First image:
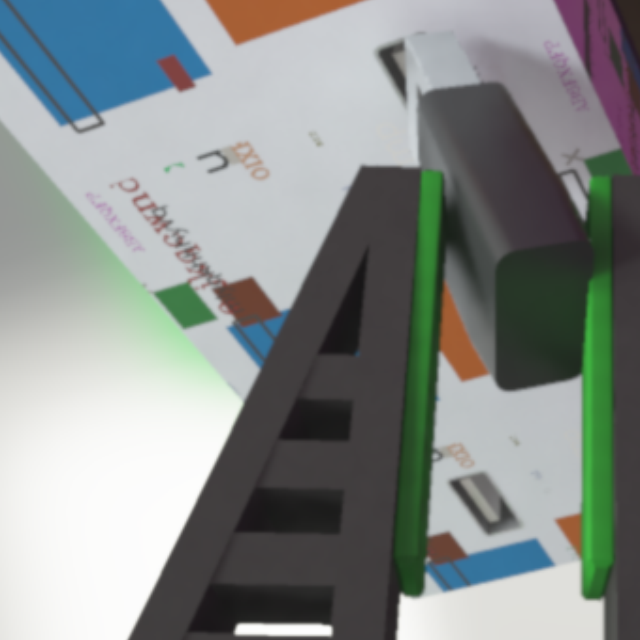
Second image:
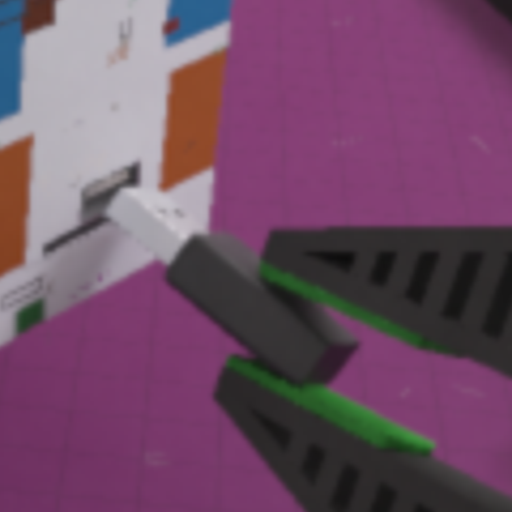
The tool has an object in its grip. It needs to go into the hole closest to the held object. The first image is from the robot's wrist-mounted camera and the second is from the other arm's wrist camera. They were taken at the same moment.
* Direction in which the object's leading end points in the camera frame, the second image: [-0.70, -0.61, 0.37]
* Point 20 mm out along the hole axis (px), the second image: (233, 241)
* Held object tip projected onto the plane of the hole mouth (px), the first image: (432, 76)

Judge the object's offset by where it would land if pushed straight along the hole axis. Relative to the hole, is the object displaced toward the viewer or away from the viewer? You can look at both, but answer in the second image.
Away from the viewer

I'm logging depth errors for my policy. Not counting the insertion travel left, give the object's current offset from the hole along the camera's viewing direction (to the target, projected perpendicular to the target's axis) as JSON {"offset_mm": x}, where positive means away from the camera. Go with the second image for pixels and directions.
{"offset_mm": 2}
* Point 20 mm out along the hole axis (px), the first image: (412, 233)
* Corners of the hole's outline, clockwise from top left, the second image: (83, 189), (140, 161), (137, 194), (80, 223)

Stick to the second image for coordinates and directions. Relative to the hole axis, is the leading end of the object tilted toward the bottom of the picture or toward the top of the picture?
Up

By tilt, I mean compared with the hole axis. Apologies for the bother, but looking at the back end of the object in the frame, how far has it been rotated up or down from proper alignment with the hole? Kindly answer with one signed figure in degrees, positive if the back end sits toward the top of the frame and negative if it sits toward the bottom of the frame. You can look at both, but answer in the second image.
-17°
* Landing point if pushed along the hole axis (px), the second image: (117, 195)
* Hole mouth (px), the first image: (429, 93)
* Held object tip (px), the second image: (131, 200)
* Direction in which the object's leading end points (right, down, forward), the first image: [-0.33, -0.57, 0.75]

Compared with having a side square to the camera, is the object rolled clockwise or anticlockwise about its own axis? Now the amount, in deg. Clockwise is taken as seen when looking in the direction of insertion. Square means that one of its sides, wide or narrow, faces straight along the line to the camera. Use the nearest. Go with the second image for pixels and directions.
14° anticlockwise
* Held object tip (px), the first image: (430, 90)
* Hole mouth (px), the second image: (110, 192)
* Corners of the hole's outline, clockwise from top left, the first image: (375, 50), (424, 33), (480, 134), (433, 149)

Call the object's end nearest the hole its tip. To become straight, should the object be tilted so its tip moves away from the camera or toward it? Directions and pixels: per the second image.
It should be tilted so its tip moves away from the camera.

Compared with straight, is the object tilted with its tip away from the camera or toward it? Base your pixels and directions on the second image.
It's tilted with its tip toward the camera.
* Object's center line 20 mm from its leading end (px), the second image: (241, 291)
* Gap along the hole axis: 2 mm

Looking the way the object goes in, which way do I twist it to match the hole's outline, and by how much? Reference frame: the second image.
Counterclockwise, 24°

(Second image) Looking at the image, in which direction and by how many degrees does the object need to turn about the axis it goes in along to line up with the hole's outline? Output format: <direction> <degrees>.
counterclockwise 24
